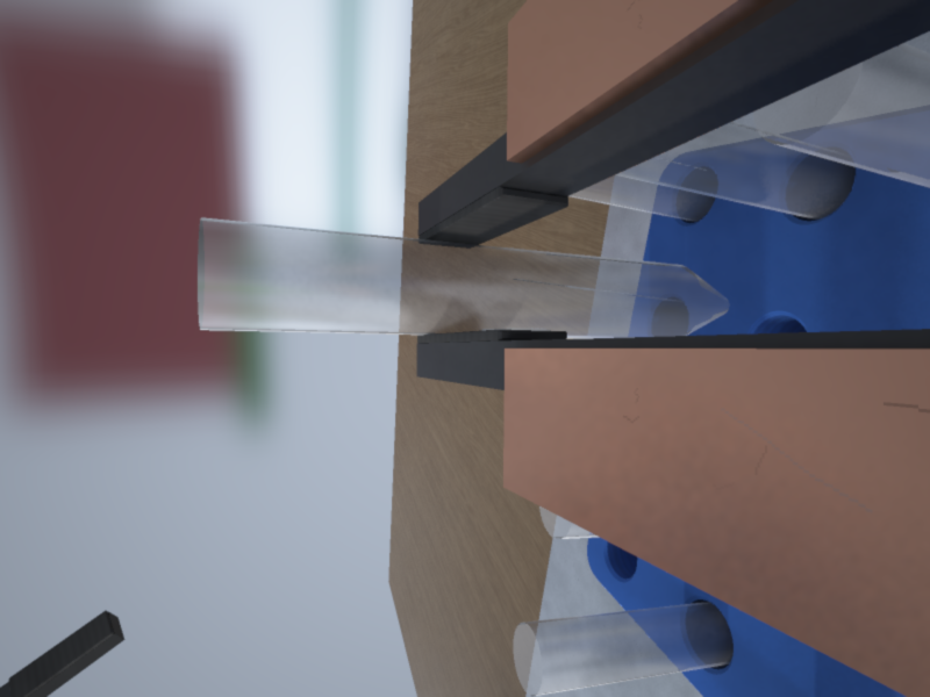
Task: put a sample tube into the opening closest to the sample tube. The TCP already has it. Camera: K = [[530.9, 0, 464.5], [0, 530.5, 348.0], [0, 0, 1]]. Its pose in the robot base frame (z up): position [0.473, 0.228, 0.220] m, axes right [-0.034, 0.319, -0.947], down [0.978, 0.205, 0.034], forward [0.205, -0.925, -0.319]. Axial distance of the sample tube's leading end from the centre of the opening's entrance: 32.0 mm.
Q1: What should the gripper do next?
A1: Swing the sample tube's back end 3.2° toward the top of the picture and 3.8° away from the viewer, pivoting on its leading end. Shift the sample tube 0.0094 m toward the bottom of the picture and 0.0108 m away from the viewer. Then guide it straight in.
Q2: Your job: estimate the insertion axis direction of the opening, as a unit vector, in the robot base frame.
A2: [0.11, 0.00, -0.99]
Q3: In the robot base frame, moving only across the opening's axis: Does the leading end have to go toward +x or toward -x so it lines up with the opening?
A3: +x
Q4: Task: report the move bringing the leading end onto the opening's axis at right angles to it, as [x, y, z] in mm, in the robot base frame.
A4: [10.1, -10.0, 1.1]
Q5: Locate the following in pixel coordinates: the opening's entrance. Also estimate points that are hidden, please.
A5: [774, 349]
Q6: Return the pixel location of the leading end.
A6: [721, 305]
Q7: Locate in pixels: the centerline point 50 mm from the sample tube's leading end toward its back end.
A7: [539, 294]
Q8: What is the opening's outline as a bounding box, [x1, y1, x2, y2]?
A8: [746, 315, 806, 383]
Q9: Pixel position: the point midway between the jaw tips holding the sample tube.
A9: [444, 291]
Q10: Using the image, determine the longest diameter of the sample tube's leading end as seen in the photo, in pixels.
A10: 18 px
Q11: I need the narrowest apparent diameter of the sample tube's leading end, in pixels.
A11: 15 px
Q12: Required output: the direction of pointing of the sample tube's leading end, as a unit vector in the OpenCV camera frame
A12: [0.92, 0.01, 0.40]
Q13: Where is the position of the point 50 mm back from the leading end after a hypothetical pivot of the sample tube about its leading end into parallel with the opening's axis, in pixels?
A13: [532, 280]
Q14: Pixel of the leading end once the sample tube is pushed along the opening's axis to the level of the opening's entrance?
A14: [817, 318]
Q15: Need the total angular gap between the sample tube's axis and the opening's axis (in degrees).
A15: 5.0°
